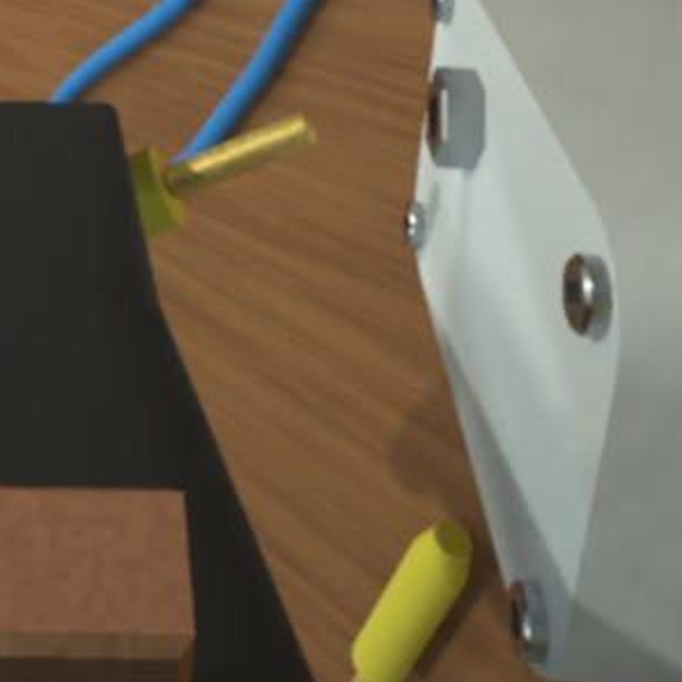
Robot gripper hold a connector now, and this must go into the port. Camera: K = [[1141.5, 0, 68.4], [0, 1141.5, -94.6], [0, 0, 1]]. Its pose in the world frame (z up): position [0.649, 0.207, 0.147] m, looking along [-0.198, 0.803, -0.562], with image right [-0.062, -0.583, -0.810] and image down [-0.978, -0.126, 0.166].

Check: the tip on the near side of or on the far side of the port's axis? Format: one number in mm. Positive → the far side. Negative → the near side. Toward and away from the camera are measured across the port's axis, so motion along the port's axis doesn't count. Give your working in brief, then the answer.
Tip at (311,126), port at (433,116)
Gap along the axis ≈ 13.0 mm
Pushed straight in, it lands at (430,135)
Its miss has a component of 3.0 px to the far side
Scale that way ≈ 1.87 px/mm
Offset = 3.0 / 1.87 = 1.6 mm
=> +1.6
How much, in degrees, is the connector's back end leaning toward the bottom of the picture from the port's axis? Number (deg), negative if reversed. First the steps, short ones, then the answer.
Tip at (311,126)
20 mm back along its center line: (151,191)
If it were straight, that would be at (135,113)
The difference has a component of 77.0 px toward the bottom of the picture
At about 8.83 px/mm, that's 77.0 / 8.83 = 8.7 mm
Its back end leans asin(8.7 / 20) = 26° that way, so its tip points toward the top of the picture
=> +26
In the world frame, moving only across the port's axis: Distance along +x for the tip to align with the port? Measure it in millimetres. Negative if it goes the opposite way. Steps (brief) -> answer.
Move toward the bottom of the picture ≈ -2.2 mm, along [-0.92, -0.22, 0.32]
Move to the far side ≈ -1.6 mm, along [-0.37, 0.70, -0.61]
x: -2.2 × -0.92 + -1.6 × -0.37 = 2.6 mm
=> +2.6
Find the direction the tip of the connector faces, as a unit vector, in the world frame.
[0.38, -0.62, -0.69]
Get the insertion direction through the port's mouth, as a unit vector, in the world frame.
[-0.09, -0.68, -0.73]
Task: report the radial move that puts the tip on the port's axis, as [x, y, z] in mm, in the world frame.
[2.6, -0.7, 0.3]
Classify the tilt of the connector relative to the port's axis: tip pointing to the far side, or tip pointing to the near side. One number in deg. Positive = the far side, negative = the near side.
-10
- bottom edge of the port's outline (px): (433,137)
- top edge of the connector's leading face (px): (306,115)
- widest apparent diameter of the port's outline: 43 px
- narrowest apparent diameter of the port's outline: 9 px
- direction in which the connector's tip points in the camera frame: [0.89, -0.41, -0.18]
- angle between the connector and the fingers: 88°
